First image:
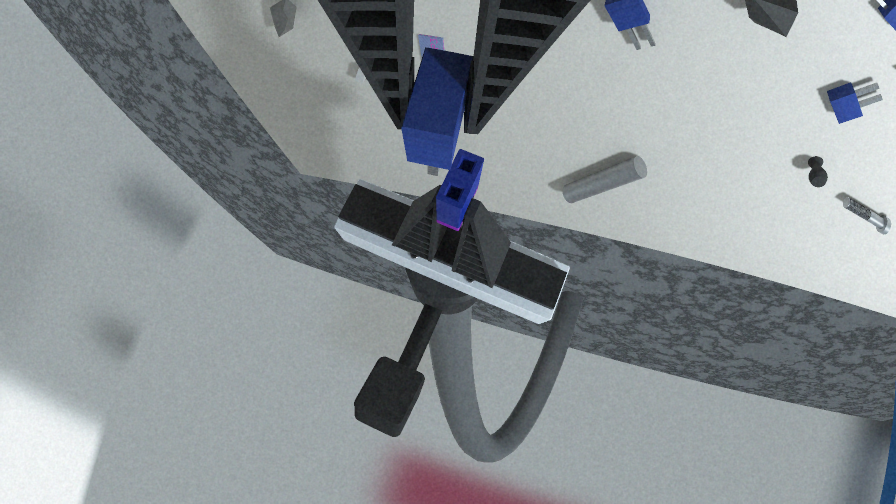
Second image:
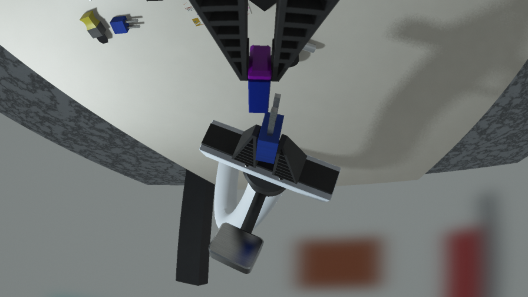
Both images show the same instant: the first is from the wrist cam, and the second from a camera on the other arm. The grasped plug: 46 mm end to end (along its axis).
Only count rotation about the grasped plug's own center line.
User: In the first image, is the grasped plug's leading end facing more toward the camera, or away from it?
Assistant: away
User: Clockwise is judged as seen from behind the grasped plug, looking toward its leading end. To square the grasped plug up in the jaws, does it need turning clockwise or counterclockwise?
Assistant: counterclockwise
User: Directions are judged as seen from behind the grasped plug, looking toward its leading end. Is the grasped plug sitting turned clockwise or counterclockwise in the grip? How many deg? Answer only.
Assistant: 10° clockwise
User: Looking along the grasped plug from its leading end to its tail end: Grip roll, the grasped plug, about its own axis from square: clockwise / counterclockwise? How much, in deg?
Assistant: 10° counterclockwise
